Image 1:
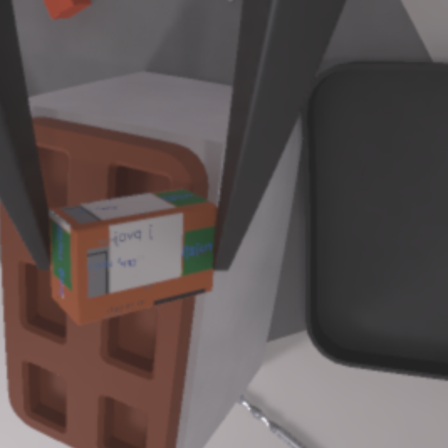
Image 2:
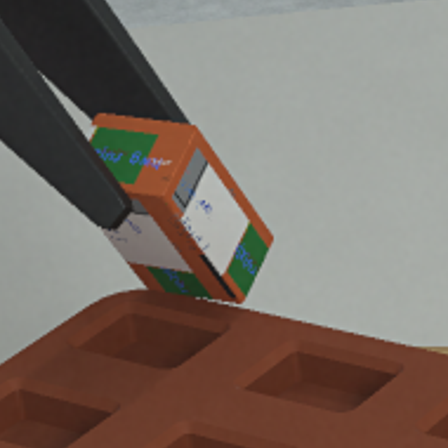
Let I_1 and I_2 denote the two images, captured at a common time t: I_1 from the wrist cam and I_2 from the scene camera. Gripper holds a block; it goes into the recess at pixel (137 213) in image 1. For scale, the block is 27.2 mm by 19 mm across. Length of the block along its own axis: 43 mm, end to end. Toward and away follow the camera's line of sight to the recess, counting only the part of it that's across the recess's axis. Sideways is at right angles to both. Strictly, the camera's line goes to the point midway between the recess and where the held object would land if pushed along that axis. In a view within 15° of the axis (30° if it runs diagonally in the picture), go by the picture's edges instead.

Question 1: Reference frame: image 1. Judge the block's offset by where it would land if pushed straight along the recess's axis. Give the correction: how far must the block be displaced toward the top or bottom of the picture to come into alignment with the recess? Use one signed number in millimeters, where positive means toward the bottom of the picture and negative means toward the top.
-17.0 mm

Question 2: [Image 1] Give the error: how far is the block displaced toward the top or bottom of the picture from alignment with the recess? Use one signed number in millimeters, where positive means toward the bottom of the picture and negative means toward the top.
+17.0 mm

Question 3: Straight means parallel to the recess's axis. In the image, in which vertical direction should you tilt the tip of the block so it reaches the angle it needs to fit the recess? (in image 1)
Up

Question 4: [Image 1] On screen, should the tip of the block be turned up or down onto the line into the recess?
up

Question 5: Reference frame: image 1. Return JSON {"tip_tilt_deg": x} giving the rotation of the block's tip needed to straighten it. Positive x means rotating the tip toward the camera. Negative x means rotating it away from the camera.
{"tip_tilt_deg": -24}

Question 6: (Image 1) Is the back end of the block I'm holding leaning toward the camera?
No.

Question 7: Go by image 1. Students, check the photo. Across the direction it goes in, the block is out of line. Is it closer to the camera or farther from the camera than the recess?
Closer

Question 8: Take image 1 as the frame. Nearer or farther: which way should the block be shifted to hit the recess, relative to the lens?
Farther

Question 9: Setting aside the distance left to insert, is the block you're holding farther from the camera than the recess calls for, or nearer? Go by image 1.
Nearer

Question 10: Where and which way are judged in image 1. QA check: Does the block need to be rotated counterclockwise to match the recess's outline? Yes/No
No
